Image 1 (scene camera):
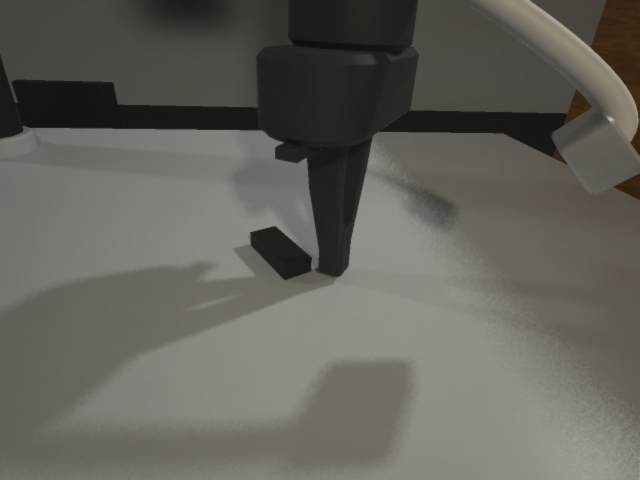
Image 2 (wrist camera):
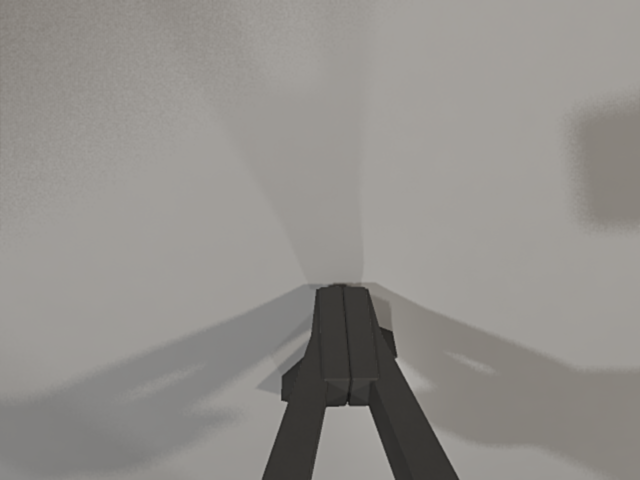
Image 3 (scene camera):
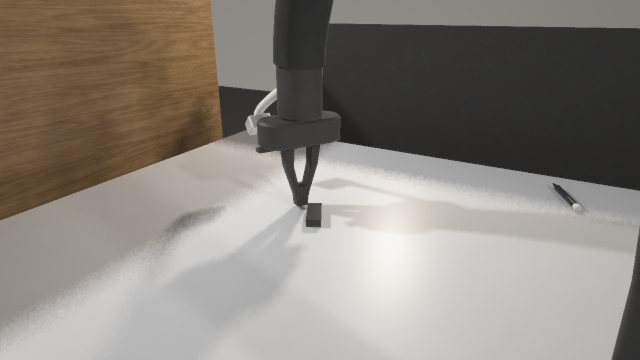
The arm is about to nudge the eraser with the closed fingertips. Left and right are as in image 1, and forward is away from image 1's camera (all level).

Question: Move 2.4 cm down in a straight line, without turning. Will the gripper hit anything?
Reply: Yes.
